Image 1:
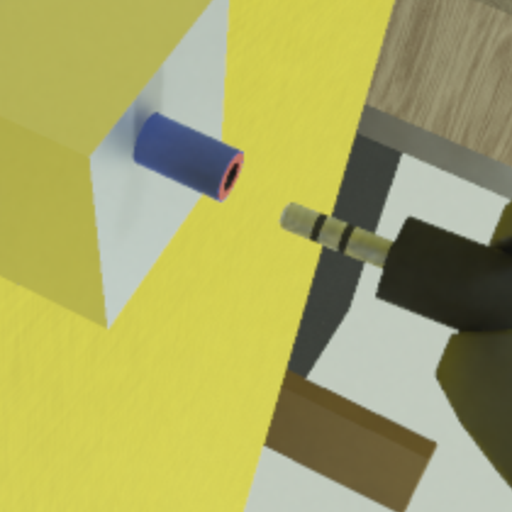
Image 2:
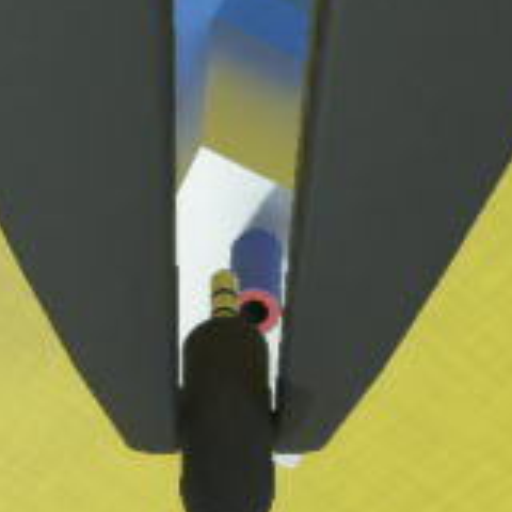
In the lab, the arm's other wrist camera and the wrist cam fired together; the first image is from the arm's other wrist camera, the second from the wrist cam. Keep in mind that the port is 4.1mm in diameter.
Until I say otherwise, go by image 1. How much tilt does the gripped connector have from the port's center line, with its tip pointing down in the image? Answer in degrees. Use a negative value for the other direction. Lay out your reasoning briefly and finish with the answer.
Tip at (283, 214)
20 mm back along its center line: (440, 275)
If it were straight, that would be at (436, 284)
The difference has a component of 9.3 px up in the image
At about 8.66 px/mm, that's 9.3 / 8.66 = 1.1 mm
Its back end leans asin(1.1 / 20) = 3° that way, so its tip points down in the image
Answer: 3
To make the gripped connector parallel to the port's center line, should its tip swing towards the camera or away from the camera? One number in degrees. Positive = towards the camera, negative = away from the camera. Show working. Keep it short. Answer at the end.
If it were straight, the gripped connector would be seen about 78° from end-on
It's seen about 79° from end-on
Its back end leans 79 - 78 = 1° away from the camera, so its tip points towards the camera
Answer: -1
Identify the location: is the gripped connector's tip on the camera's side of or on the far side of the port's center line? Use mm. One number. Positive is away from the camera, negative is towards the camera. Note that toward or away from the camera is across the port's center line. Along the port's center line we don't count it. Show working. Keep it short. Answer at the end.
Image 1: tip at (283, 214), port at (231, 176)
Image 2: tip at (223, 279), port at (253, 312)
Let g be the gap along the axis, d the offset away from image 1's camera, and s the offset downward in image 1
s ≈ 1.5 mm
In image 1 it looks 7.6 mm out along the axis: 0.96 g + 0.26 d = 7.6
In image 2 it looks -3.7 mm out along the axis: 0.59 g + 0.79 d + 0.14 s = -3.7
Solving: g = 11.6 mm, d = -13.6 mm
Answer: -13.6
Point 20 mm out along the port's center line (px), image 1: (366, 238)
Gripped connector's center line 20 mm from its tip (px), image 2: (225, 387)
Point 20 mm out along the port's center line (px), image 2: (248, 412)
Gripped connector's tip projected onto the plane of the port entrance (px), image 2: (227, 222)
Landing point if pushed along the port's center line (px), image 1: (199, 175)
